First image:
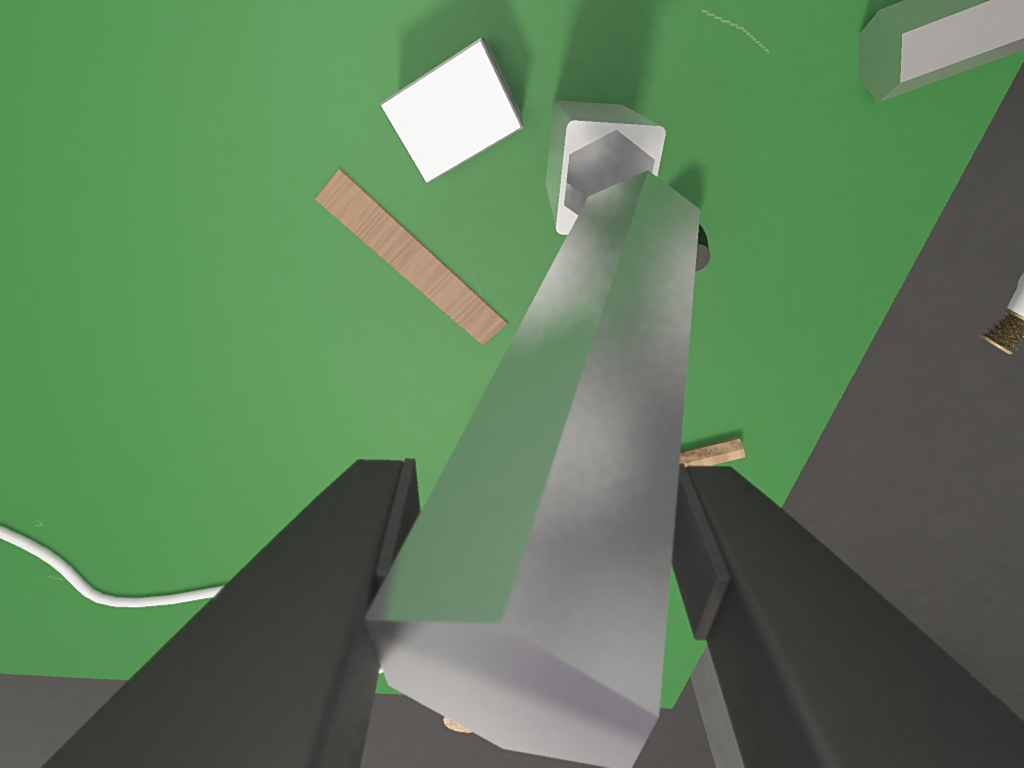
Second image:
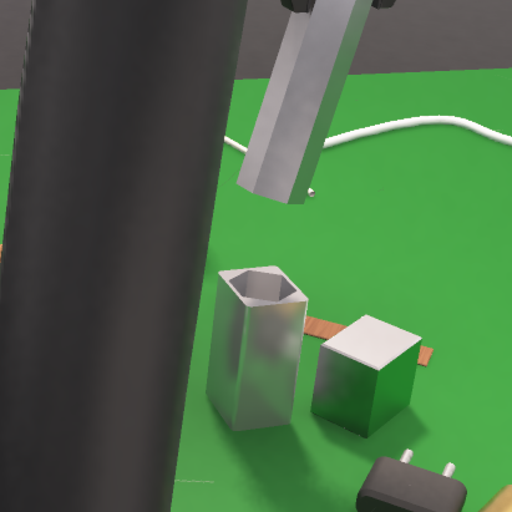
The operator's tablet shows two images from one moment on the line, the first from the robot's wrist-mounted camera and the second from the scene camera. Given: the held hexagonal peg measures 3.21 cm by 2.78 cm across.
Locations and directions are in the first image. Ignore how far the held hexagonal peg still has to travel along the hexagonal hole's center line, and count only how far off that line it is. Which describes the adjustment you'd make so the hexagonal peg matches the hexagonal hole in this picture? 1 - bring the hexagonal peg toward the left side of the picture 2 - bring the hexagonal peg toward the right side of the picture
1
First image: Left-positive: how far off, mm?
-0.7 mm
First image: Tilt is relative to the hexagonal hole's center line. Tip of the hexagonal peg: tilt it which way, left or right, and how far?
17° to the left
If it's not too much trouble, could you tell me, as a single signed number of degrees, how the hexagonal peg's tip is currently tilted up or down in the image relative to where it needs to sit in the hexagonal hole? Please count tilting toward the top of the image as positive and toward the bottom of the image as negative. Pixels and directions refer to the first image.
+7°
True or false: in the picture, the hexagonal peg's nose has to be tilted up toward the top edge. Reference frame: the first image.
False
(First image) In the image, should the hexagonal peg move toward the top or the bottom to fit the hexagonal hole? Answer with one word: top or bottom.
top
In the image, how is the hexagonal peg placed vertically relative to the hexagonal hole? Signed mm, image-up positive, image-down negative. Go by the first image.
-2.5 mm
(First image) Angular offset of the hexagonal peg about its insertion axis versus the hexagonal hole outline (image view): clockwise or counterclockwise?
counterclockwise
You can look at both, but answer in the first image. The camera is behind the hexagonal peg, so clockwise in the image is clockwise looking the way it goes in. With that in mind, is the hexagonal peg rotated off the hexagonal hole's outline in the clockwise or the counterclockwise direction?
It's rotated off in the counterclockwise direction.
